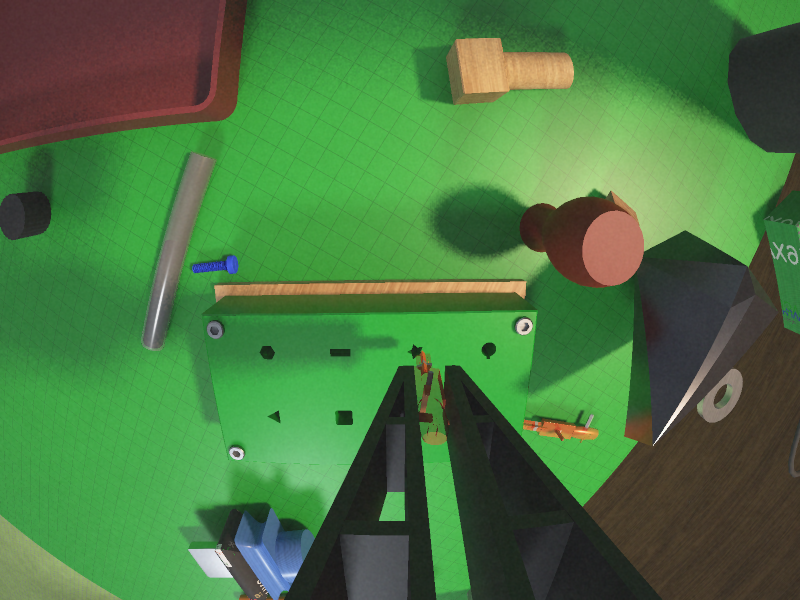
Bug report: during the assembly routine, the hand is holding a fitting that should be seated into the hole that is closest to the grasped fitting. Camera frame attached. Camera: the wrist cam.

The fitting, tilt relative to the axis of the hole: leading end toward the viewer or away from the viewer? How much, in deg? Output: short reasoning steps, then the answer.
Leading end at x=423, y=356
30 mm back along its center line: x=429, y=402
If it were straight, that would be at x=435, y=402
The difference has a component of 1.3 px toward the viewer
At about 3.34 px/mm, that's 1.3 / 3.34 = 0.4 mm
Its back end leans asin(0.4 / 30) = 1° that way, so its leading end points away from the viewer
So: Away, 1°

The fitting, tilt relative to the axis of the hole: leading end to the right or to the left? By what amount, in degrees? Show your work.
Leading end at x=423, y=356
30 mm back along its center line: x=429, y=402
If it were straight, that would be at x=435, y=402
The difference has a component of 5.4 px to the left
At about 3.91 px/mm, that's 5.4 / 3.91 = 1.4 mm
Its back end leans asin(1.4 / 30) = 3° that way, so its leading end points to the right
So: Right, 3°

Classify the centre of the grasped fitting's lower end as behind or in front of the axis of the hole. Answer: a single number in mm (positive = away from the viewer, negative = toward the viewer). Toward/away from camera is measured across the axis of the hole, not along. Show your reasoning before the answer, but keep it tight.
Leading end at x=423, y=356, hole at x=415, y=351
Gap along the axis ≈ 13.1 mm
Pushed straight in, it lands at x=419, y=342
Its miss has a component of 8.3 px toward the viewer
Scale that way ≈ 2.62 px/mm
Offset = 8.3 / 2.62 = 3.2 mm
So: -3.2
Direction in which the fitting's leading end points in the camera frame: [0.00, -0.25, 0.97]
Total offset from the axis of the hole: 3.7 mm
